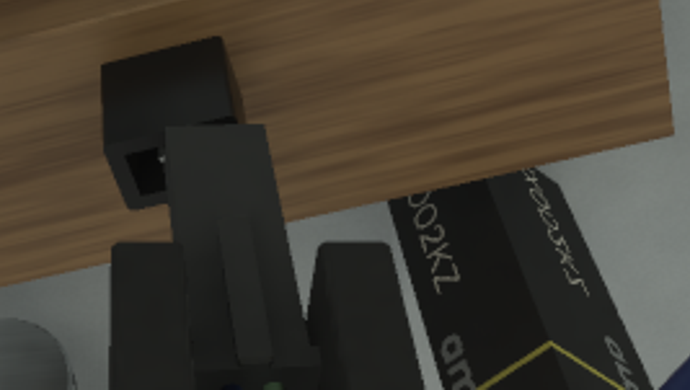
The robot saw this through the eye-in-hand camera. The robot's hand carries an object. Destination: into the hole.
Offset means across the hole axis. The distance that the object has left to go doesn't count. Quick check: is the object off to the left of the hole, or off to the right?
It's off to the right.
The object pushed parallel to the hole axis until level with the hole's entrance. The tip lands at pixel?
(212, 138)
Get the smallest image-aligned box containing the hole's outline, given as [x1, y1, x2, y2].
[124, 131, 236, 196]
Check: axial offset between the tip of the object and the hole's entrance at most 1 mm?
yes
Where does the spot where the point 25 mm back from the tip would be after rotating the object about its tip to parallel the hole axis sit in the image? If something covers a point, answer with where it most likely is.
(240, 333)
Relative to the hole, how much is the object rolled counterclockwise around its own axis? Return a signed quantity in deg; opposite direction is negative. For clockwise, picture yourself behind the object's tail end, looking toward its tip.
-17
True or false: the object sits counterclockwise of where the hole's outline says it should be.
False.
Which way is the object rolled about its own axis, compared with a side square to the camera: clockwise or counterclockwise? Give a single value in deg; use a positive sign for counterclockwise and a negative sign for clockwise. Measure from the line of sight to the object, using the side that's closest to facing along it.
-9
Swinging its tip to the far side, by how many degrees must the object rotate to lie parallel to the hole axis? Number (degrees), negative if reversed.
+6
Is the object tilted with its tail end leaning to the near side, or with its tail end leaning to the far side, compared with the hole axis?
far side
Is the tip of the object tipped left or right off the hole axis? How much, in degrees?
left, 1°
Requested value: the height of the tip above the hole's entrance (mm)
1 mm
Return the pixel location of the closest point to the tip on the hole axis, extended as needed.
(180, 168)
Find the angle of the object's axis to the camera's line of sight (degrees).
52°
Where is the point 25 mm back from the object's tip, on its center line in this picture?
(246, 349)
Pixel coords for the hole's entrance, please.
(180, 164)
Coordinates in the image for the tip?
(213, 142)
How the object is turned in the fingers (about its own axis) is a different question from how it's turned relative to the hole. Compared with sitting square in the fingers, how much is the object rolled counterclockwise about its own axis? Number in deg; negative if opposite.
0
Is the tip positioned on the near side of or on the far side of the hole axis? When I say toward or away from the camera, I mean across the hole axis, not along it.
near side
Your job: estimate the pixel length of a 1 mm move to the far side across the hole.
6.1
